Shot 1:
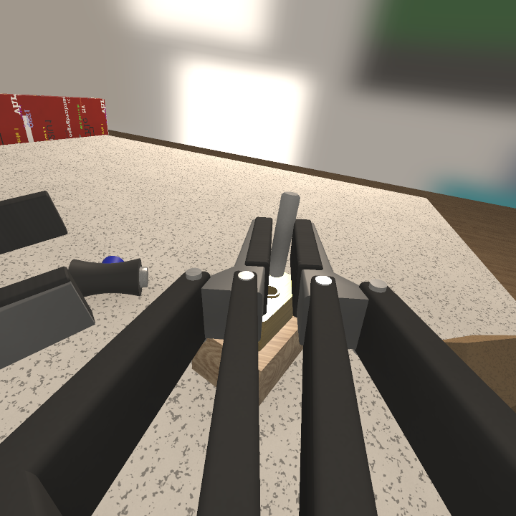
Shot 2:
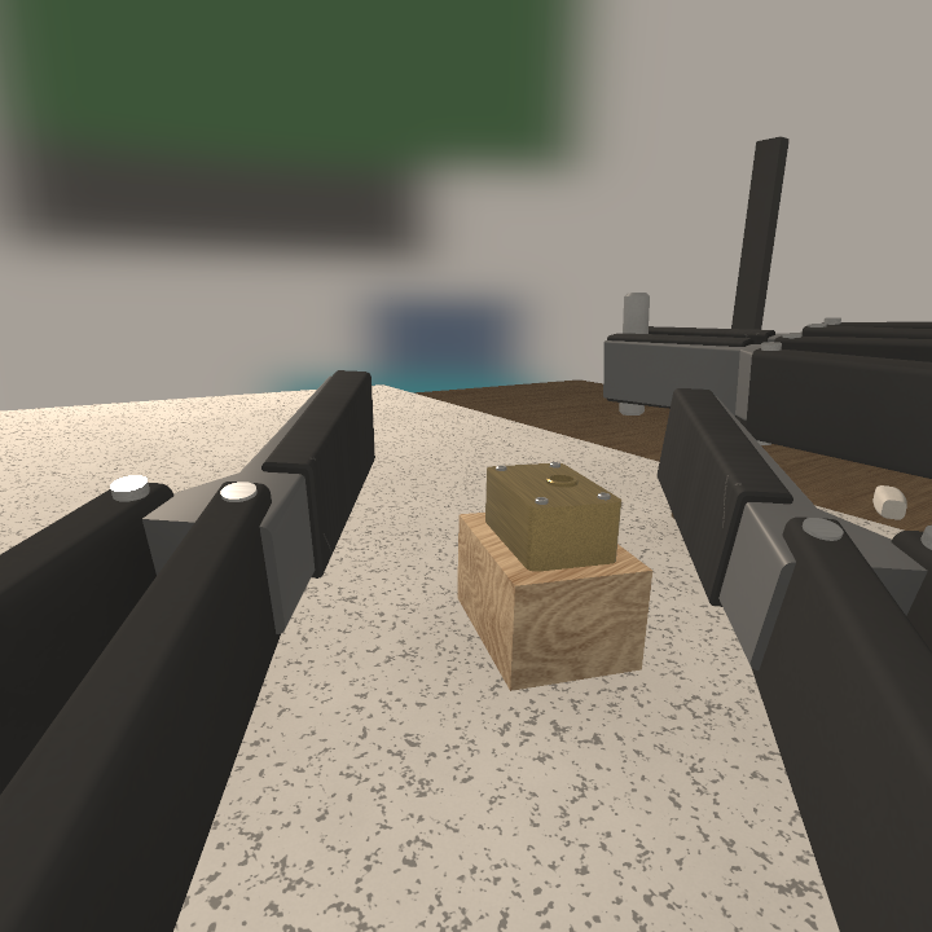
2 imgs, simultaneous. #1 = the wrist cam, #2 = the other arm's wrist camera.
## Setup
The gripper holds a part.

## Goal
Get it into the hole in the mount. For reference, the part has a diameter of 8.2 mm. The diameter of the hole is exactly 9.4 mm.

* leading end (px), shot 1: (275, 274)
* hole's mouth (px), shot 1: (270, 290)
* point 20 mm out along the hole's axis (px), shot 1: (275, 262)
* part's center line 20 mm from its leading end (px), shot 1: (282, 236)
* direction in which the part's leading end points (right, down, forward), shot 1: [-0.15, 0.89, 0.44]
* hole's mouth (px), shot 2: (562, 478)
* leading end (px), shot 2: (631, 414)
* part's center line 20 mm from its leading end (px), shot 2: (634, 355)
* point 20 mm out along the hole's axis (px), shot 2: (565, 427)
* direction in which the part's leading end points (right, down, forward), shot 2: [0.01, 0.98, 0.22]
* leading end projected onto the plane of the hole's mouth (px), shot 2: (624, 495)
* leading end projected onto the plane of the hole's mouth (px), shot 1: (266, 319)
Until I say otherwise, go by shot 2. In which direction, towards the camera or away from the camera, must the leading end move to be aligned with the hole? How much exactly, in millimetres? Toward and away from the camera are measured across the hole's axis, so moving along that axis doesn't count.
15.0 mm away
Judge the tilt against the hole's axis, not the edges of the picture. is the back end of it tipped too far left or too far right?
left
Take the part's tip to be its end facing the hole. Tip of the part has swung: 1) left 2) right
2
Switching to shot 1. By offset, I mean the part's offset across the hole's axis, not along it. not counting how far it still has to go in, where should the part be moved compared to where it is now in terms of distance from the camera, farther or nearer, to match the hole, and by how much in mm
farther, 27.3 mm
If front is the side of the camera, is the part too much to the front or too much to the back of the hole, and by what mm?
Too much to the front, 27.3 mm.
